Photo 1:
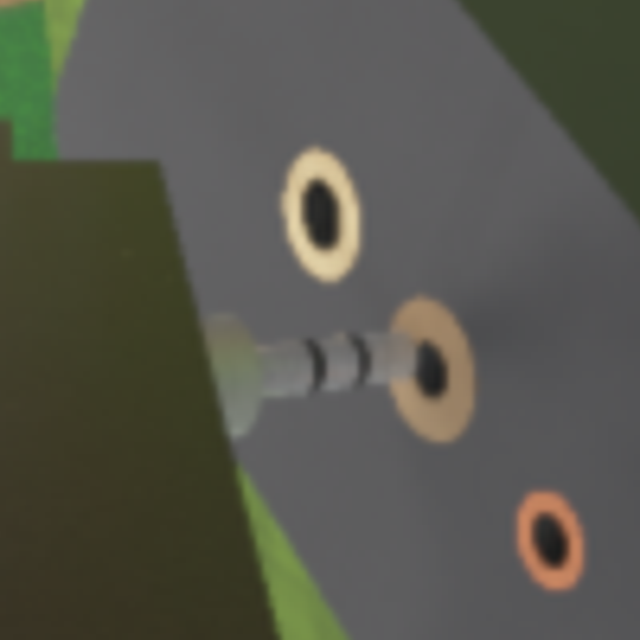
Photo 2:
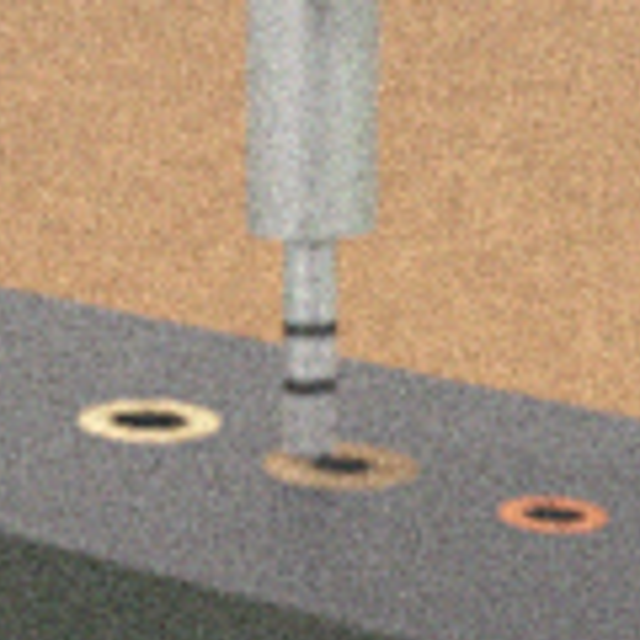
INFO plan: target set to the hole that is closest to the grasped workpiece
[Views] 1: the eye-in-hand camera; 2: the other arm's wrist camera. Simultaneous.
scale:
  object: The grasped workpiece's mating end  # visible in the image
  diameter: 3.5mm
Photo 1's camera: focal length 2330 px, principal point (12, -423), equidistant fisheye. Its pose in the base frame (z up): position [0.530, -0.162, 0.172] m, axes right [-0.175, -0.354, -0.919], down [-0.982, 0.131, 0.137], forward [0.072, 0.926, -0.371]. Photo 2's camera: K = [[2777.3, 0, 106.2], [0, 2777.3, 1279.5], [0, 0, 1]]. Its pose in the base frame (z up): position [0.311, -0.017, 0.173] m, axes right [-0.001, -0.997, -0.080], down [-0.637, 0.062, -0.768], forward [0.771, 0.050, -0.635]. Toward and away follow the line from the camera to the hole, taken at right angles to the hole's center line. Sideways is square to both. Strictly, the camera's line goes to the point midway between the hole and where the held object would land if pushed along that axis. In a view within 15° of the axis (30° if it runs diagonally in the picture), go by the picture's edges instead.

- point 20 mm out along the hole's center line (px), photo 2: (362, 137)
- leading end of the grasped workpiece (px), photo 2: (308, 457)

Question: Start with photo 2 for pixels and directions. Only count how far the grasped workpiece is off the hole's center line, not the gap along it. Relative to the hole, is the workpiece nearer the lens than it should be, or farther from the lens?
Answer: Farther

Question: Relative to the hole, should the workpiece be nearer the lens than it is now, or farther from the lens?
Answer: Nearer
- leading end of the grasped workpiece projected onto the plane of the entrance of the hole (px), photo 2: (308, 461)
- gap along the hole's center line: 0 mm
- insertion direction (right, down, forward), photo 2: [-0.02, 0.84, 0.54]
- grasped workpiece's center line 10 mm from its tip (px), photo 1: (283, 369)
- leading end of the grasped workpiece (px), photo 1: (408, 354)
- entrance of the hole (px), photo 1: (430, 370)
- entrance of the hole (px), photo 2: (342, 465)

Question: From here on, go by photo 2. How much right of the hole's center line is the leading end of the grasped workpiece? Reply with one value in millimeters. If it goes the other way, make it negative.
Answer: -2
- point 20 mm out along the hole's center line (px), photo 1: (176, 424)
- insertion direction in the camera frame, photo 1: [0.89, 0.00, 0.45]
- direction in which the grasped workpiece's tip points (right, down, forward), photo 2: [0.02, 0.88, 0.48]

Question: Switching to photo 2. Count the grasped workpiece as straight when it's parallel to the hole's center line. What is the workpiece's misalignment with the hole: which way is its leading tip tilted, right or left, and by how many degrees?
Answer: Right, 3 degrees

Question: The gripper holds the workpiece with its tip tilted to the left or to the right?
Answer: The tip is tilted to the right.
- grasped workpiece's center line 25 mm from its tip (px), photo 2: (313, 37)
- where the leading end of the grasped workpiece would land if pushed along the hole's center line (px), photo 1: (411, 353)

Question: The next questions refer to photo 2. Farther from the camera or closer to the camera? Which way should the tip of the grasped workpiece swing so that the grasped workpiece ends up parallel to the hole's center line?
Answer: farther

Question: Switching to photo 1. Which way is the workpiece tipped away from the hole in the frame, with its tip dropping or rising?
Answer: dropping

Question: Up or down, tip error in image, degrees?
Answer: Down 4°
